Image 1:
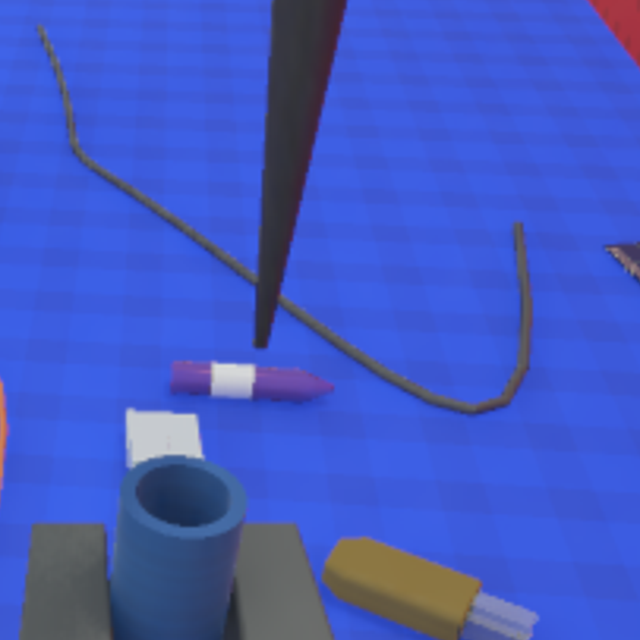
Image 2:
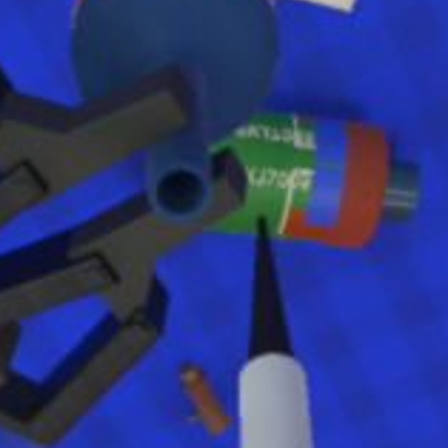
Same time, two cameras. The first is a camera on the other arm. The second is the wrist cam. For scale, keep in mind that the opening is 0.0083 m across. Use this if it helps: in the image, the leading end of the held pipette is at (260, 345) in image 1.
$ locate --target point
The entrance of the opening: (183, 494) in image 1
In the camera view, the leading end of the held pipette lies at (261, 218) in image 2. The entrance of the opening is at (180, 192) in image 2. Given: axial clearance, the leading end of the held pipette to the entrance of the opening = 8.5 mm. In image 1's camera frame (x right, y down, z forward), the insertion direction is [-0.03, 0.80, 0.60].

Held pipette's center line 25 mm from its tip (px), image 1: (297, 83)
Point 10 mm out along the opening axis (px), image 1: (197, 402)
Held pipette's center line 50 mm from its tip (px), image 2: (274, 412)
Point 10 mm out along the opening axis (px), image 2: (181, 223)
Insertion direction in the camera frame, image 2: [-0.01, -0.70, 0.72]
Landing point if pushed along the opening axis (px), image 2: (258, 192)
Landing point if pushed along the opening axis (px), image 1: (247, 420)
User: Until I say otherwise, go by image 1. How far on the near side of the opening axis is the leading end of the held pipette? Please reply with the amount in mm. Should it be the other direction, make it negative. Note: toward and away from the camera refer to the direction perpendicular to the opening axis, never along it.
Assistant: -12.3
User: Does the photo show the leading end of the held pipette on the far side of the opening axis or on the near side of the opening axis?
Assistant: Far side
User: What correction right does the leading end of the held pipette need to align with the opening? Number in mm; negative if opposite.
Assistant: -4.5
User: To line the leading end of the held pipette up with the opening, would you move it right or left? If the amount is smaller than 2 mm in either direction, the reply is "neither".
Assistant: Left
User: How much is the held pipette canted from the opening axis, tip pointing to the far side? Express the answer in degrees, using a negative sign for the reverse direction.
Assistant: 2
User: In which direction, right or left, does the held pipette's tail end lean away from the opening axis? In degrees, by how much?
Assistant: Left, 2°
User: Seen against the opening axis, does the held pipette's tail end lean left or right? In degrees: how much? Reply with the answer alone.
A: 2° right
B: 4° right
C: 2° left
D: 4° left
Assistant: C
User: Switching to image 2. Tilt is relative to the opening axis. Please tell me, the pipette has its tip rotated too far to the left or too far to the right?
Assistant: Too far to the right.
